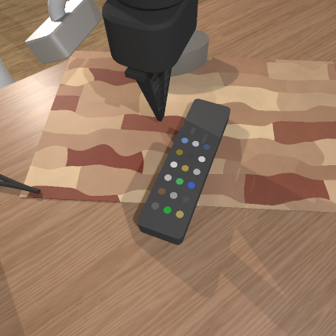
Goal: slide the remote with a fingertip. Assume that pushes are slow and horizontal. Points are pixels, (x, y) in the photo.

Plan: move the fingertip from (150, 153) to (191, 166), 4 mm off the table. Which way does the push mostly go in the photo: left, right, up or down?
right

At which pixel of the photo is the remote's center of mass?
(188, 163)

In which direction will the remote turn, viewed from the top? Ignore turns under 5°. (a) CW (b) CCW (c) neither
c
